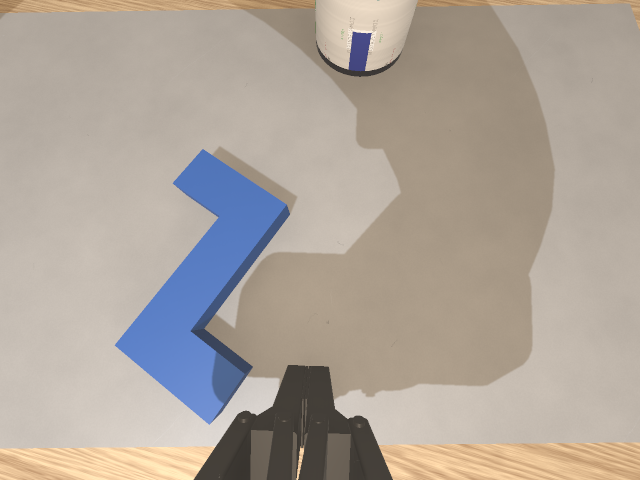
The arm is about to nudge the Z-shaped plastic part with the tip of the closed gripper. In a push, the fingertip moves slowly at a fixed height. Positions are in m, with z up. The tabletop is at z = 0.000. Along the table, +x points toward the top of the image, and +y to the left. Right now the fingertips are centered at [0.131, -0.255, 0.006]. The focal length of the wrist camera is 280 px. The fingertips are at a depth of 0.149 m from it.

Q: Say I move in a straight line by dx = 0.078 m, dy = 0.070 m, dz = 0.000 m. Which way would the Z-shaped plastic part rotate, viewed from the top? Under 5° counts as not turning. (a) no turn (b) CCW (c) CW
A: a
